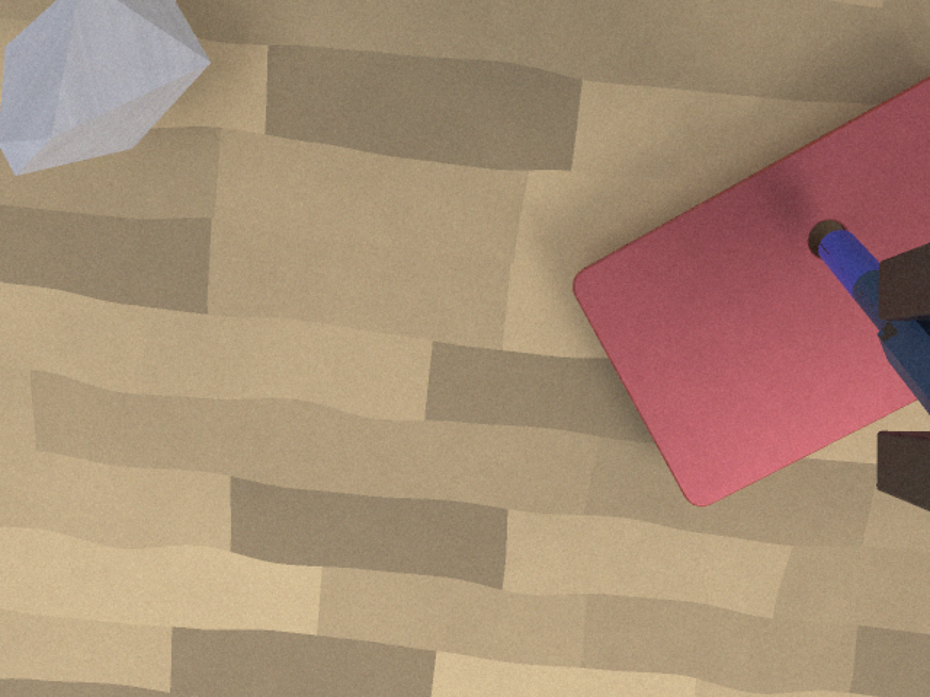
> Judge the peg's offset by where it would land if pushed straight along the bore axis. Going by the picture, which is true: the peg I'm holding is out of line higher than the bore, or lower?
lower

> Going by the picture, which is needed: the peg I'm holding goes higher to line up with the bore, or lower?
higher

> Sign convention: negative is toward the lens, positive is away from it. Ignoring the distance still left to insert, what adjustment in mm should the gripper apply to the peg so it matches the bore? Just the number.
1.5

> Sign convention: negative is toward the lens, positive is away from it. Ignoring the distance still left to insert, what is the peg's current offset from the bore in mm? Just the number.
-1.5

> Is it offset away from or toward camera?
Toward

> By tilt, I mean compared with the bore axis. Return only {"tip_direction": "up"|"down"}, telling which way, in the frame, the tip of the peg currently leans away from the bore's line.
{"tip_direction": "up"}
